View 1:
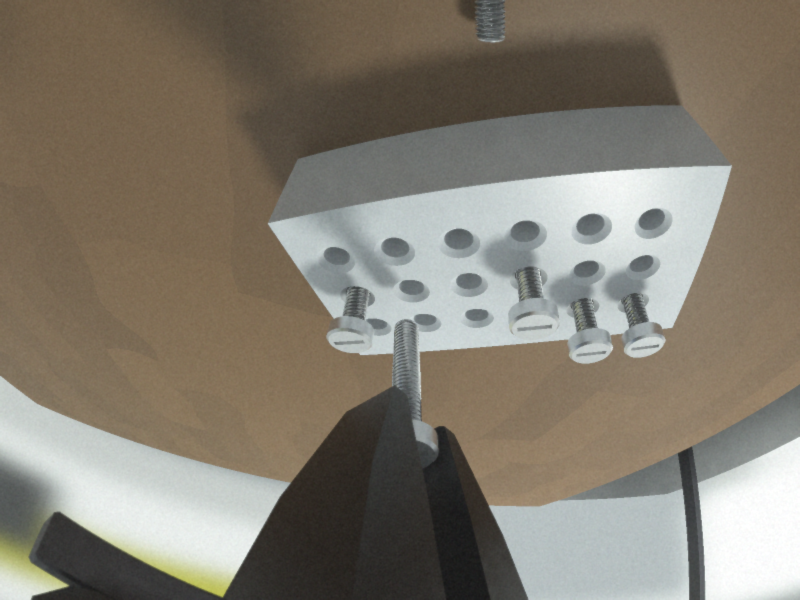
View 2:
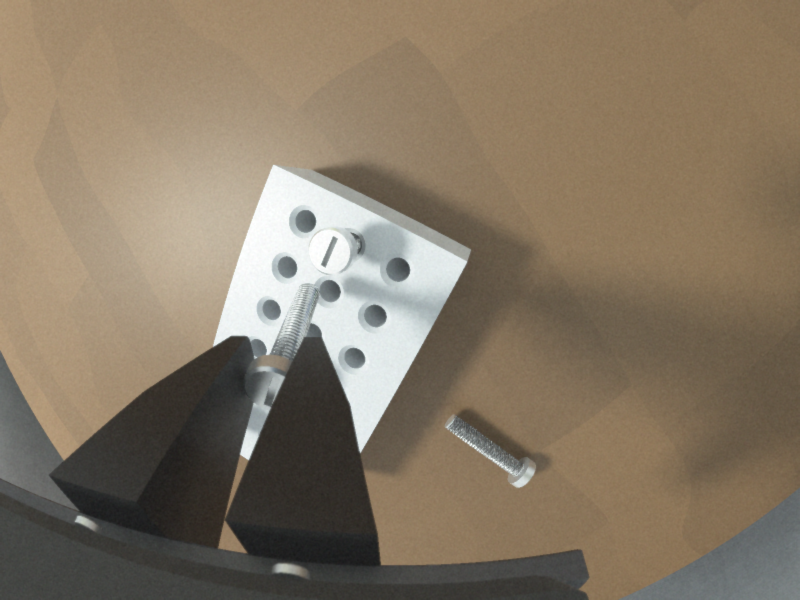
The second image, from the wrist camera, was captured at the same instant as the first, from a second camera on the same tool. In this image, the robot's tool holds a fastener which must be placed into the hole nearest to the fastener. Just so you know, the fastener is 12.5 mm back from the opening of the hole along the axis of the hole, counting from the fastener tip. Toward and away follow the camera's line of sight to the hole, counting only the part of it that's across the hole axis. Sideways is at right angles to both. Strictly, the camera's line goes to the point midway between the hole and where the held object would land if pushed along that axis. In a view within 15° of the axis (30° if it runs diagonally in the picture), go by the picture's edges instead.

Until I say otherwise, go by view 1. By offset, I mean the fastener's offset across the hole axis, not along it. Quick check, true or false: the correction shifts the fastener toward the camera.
True

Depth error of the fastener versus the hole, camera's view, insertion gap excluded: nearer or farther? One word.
farther

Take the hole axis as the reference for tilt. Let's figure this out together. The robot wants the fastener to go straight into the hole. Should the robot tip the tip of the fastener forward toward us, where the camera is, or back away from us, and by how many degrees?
Forward toward us, 20 degrees.

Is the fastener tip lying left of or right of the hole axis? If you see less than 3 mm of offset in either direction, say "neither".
neither

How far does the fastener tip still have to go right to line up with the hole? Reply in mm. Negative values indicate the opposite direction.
0

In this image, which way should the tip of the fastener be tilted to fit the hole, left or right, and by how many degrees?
Right, 3 degrees

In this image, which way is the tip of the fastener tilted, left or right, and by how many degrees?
Left, 3 degrees
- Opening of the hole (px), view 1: (411, 291)
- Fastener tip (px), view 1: (406, 328)
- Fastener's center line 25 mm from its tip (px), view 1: (406, 383)
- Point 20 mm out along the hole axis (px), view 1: (406, 343)
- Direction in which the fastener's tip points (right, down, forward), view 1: [0.01, -0.56, 0.83]
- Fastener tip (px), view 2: (308, 292)
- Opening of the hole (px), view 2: (328, 292)
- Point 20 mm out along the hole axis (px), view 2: (305, 306)
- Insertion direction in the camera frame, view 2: [0.21, -0.24, 0.95]
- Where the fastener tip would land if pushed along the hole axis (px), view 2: (322, 284)
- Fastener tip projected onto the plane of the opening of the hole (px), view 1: (409, 297)
